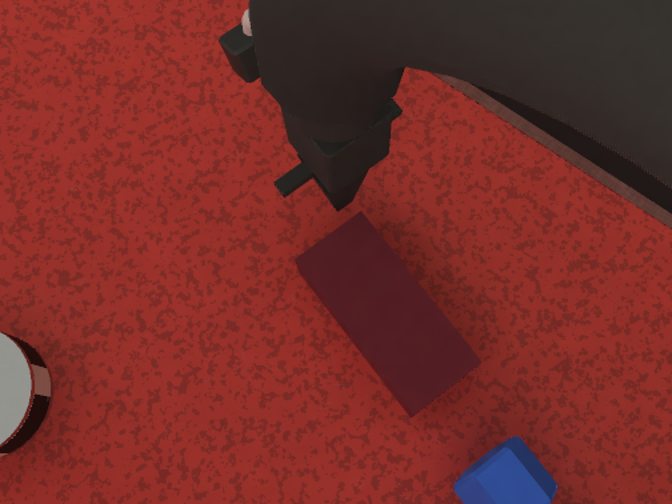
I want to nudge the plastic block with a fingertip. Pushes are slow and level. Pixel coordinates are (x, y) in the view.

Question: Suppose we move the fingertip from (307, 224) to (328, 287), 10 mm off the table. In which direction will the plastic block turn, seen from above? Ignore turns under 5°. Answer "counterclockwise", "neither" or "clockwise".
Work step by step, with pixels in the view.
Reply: In the view, it goes mostly down.
The center of mass is at (386, 315).
The push's line passes left of the center of mass.
Pushing down, left of the center of mass, turns it counterclockwise.
Answer: counterclockwise
